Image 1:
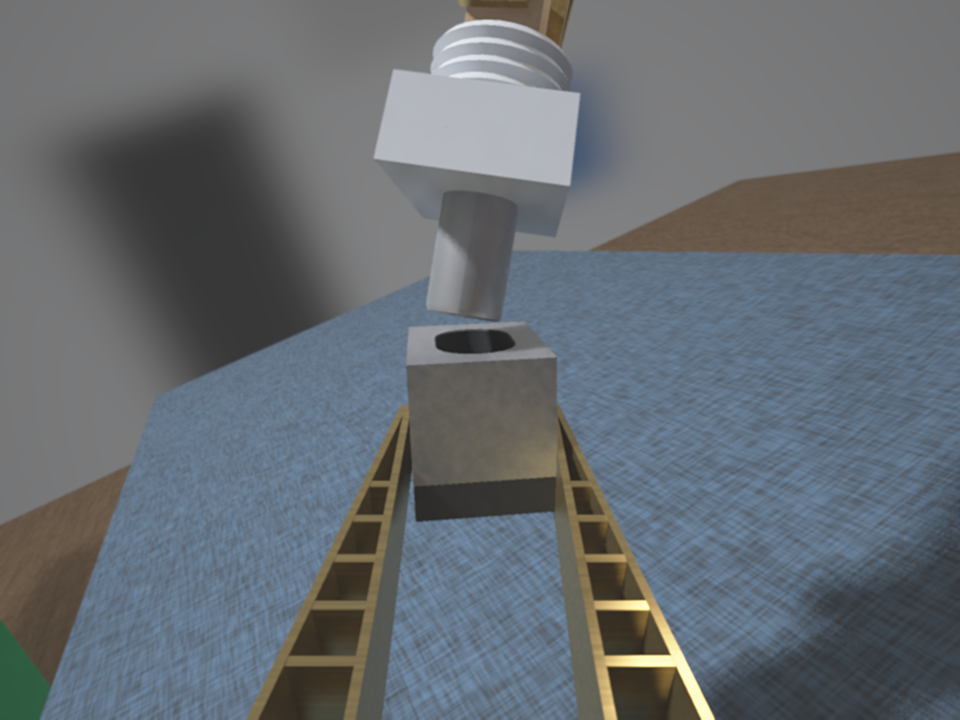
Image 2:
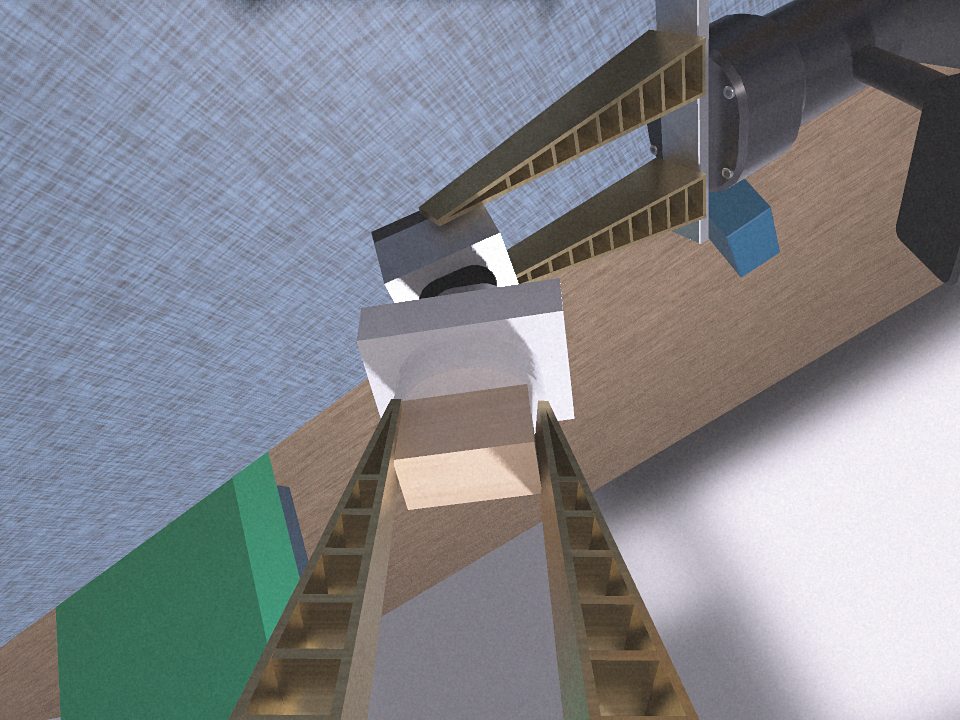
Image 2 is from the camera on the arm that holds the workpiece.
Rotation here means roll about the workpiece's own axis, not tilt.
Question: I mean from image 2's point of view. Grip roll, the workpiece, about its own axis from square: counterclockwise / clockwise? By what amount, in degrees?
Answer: 10° counterclockwise
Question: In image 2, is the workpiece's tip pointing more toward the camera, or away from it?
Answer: away
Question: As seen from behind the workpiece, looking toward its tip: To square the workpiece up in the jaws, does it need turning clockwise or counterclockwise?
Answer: clockwise
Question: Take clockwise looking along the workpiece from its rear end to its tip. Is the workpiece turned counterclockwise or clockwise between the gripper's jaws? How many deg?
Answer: 10° counterclockwise
